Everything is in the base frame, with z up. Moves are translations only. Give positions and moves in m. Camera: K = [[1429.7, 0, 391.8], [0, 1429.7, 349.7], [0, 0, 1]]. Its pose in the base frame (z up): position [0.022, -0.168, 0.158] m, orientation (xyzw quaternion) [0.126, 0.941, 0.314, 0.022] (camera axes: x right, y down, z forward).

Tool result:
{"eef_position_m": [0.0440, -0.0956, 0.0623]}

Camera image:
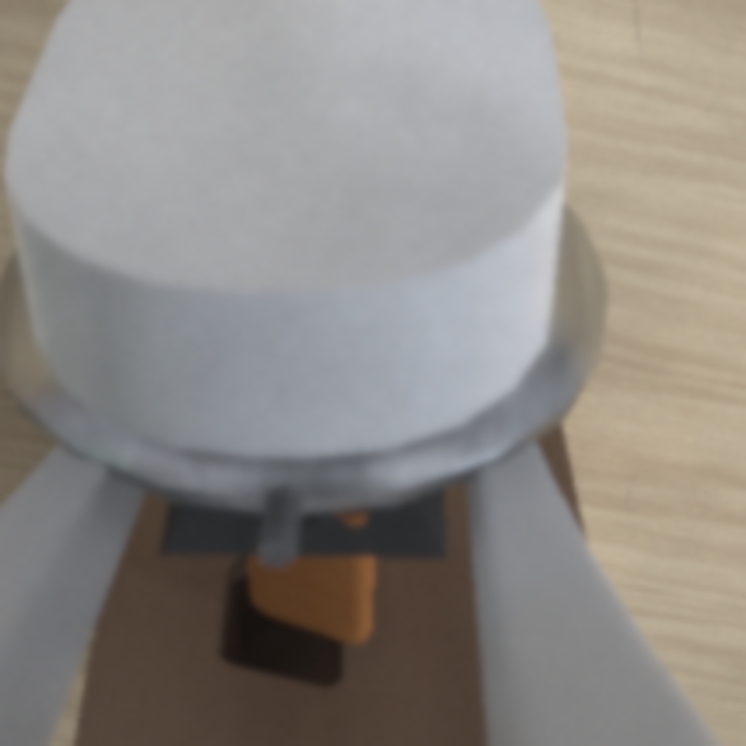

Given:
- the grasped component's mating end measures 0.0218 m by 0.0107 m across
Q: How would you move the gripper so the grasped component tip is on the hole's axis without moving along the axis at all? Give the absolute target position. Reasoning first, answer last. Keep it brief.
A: Now at [0.0440, -0.0956, 0.0623]
Move by [0.0033, -0.0007, 0.0022]
x: 0.0440 + 0.0033 = 0.0473
y: -0.0956 - 0.0007 = -0.0963
z: 0.0623 + 0.0022 = 0.0645
Answer: [0.0473, -0.0963, 0.0645]
